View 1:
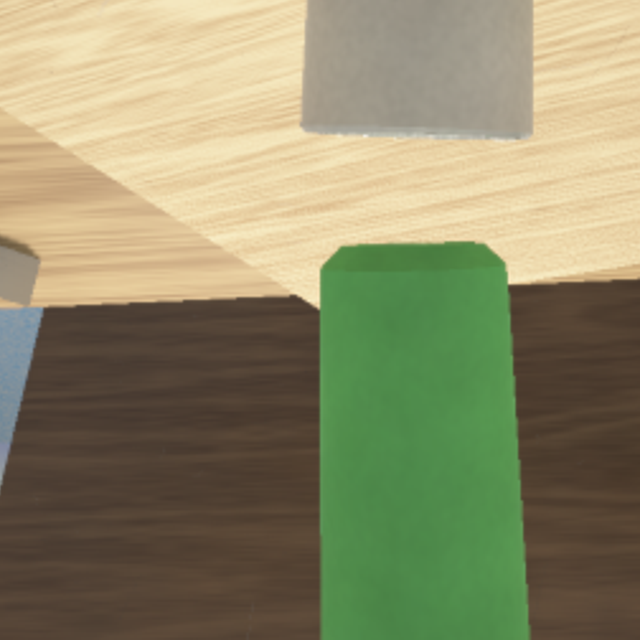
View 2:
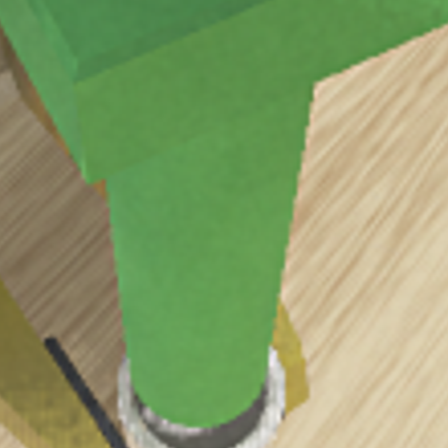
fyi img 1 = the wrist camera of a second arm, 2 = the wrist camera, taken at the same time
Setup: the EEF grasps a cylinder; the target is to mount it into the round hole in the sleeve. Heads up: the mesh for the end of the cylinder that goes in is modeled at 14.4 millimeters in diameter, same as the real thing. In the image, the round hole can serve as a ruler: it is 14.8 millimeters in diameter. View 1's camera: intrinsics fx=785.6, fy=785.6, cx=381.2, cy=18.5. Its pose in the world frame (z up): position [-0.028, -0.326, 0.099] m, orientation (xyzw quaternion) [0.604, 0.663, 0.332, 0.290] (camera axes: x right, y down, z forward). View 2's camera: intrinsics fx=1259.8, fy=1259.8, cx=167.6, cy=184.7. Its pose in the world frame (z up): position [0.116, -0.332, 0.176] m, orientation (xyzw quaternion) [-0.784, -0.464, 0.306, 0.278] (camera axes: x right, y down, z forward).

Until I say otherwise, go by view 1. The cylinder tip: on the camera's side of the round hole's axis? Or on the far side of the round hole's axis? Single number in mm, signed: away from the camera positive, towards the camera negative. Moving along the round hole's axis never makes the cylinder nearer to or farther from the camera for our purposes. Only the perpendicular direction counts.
-0.7
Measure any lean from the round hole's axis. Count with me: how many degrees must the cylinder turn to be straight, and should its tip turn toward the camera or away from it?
5 degrees, toward the camera.
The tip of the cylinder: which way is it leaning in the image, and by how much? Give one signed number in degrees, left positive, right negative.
3°
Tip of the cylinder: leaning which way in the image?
Left
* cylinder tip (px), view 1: (412, 244)
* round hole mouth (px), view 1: (415, 136)
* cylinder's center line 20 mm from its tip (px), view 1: (421, 534)
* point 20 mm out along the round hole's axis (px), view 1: (409, 401)
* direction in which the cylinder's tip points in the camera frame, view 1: [-0.02, -0.97, 0.25]
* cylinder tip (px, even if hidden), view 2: (197, 365)
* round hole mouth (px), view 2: (201, 387)
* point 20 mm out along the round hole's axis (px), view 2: (203, 341)
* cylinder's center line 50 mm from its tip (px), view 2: (203, 120)
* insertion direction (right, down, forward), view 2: [0.02, 0.37, 0.93]
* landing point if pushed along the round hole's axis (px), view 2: (197, 383)
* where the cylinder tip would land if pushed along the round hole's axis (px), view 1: (415, 136)
